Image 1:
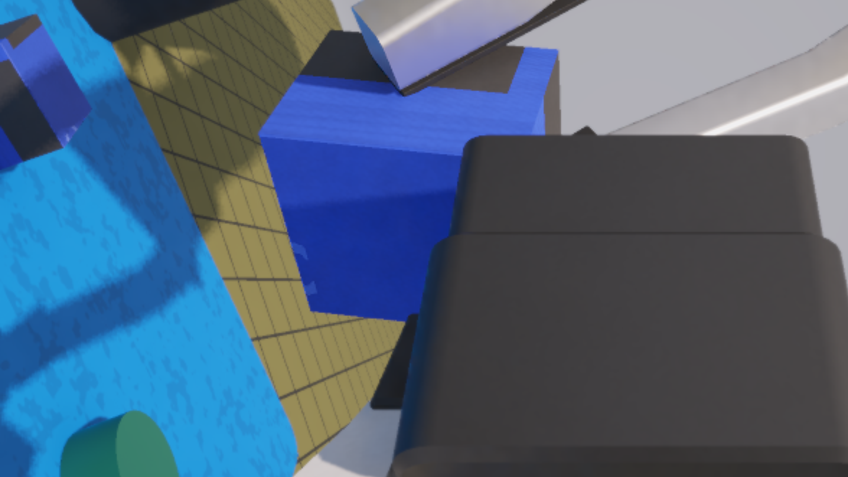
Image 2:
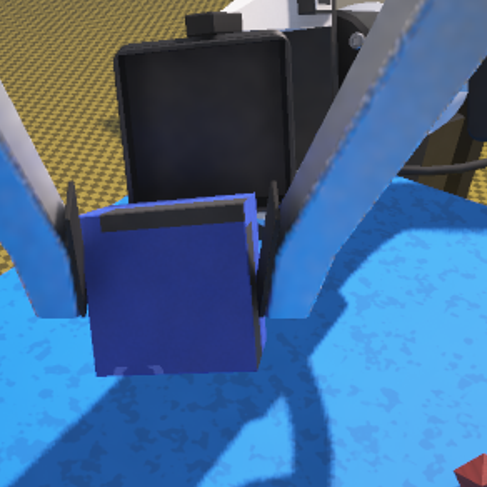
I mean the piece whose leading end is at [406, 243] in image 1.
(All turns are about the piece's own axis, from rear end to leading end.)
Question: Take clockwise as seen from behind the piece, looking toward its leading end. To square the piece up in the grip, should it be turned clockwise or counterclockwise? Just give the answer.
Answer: Clockwise
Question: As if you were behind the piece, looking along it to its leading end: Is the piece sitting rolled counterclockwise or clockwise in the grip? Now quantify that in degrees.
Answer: 6° counterclockwise
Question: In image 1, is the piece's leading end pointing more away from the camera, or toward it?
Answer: Toward
